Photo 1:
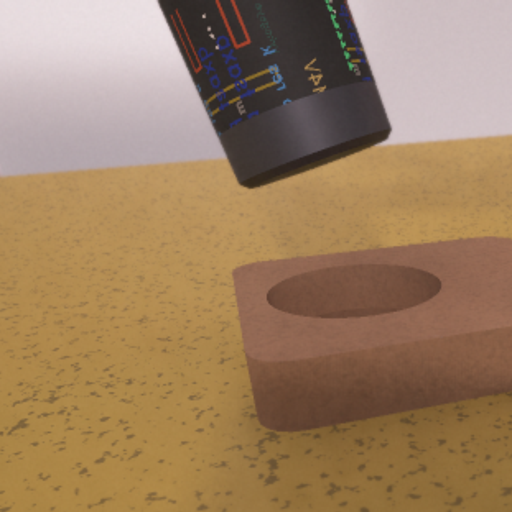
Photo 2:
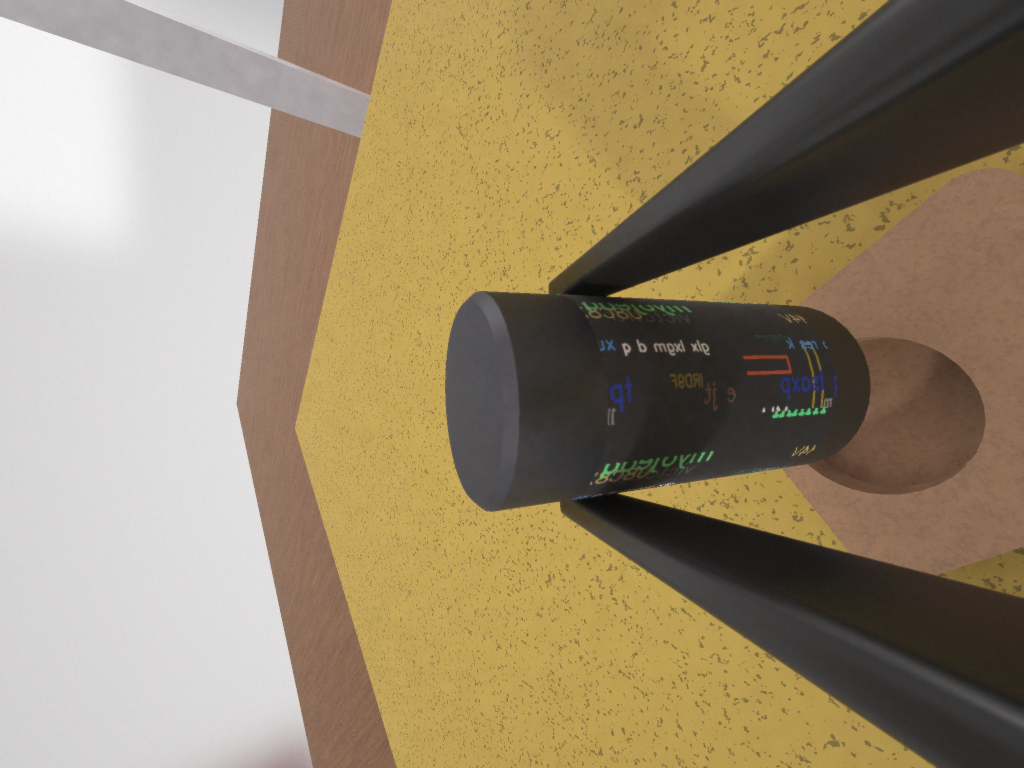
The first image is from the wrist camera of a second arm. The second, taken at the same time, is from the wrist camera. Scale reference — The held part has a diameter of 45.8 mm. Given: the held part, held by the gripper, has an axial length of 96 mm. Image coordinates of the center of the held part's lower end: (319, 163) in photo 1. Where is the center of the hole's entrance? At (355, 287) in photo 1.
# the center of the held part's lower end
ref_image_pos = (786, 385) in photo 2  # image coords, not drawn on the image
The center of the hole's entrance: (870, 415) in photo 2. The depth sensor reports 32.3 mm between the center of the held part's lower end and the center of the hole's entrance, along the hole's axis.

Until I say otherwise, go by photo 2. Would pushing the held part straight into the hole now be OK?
Not yet. Tilt the held part's back end 18° right, pivoting on its leading end. Move the held part 13.6 mm right and 10.1 mm down in the image. Then push it straight in.
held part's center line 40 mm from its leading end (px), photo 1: (258, 11)
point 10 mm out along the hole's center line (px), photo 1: (351, 253)
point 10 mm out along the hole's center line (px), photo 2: (862, 417)
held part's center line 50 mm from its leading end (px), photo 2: (647, 392)
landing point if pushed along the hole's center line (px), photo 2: (821, 382)
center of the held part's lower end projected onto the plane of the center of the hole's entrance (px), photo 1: (332, 274)
